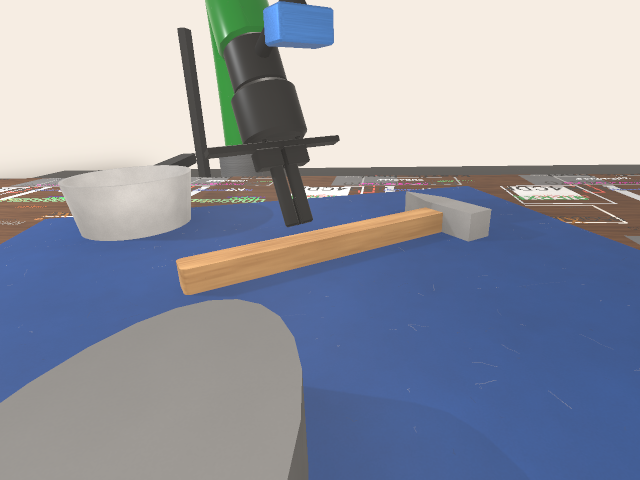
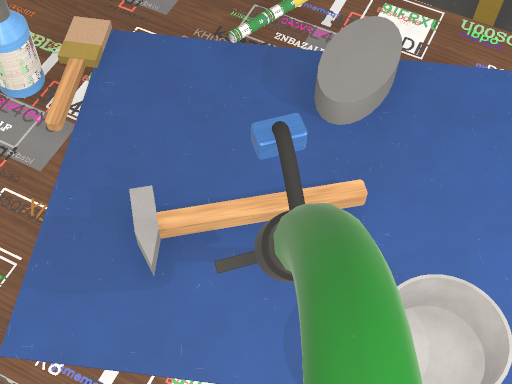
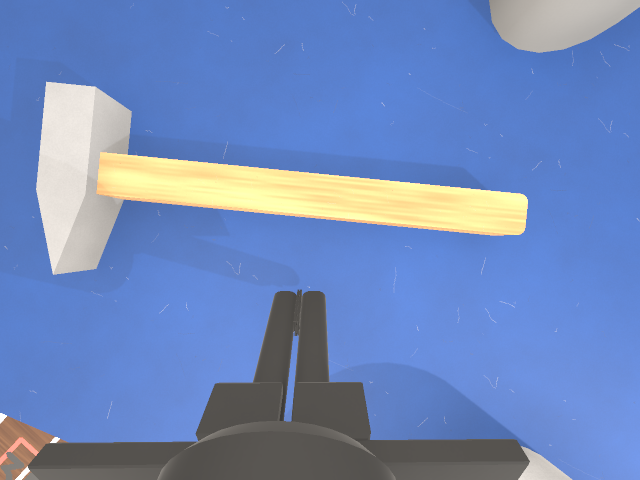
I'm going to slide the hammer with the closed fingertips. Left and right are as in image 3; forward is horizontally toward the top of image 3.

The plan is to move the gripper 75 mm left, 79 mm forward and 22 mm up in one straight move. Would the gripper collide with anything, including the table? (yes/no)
no

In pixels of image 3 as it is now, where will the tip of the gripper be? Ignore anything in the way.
[135, 137]
